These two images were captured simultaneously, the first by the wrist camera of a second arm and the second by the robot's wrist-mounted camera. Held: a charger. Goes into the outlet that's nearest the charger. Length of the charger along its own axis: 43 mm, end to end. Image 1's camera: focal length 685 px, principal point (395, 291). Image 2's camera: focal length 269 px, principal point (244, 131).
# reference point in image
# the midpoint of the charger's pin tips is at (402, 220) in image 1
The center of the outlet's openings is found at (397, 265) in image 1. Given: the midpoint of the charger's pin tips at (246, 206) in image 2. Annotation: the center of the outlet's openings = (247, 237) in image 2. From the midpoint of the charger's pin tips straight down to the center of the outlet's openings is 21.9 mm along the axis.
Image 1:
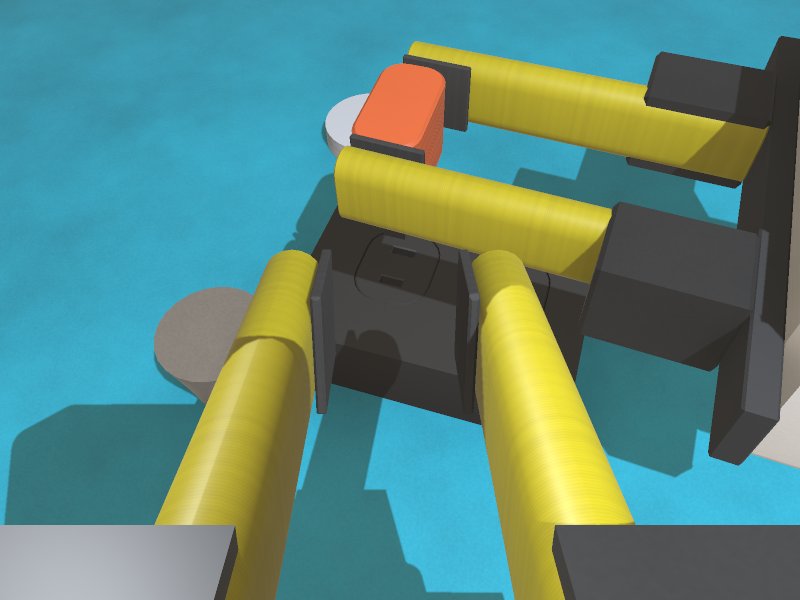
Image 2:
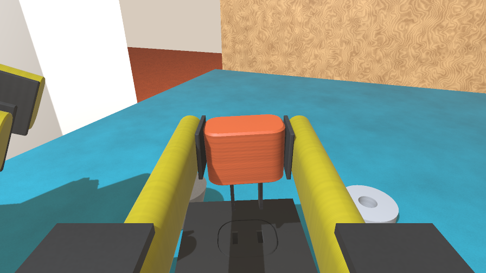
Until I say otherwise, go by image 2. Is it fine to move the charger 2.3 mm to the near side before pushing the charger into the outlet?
No. That move goes the wrong way. Shift the charger 2.3 mm to the far side. Then guide it straight in.
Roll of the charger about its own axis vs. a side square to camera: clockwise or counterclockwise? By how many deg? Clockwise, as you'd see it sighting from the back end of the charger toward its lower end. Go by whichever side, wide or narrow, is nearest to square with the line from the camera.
counterclockwise, 3 degrees
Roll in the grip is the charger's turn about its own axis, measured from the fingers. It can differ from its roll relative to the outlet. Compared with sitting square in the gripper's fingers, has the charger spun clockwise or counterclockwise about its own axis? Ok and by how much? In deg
counterclockwise, 4 degrees
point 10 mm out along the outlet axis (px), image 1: (396, 244)
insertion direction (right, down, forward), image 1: [0.03, 0.62, 0.79]
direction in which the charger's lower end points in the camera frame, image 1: [0.02, 0.59, 0.81]
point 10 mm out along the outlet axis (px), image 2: (247, 222)
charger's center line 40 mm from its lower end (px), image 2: (244, 129)
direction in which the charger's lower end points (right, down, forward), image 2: [0.03, 0.89, 0.45]
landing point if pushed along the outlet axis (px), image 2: (246, 240)
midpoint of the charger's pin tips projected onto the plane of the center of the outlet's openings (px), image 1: (403, 268)
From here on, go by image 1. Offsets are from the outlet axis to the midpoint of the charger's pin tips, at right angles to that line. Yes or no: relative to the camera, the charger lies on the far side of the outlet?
No
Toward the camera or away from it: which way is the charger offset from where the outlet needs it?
Toward
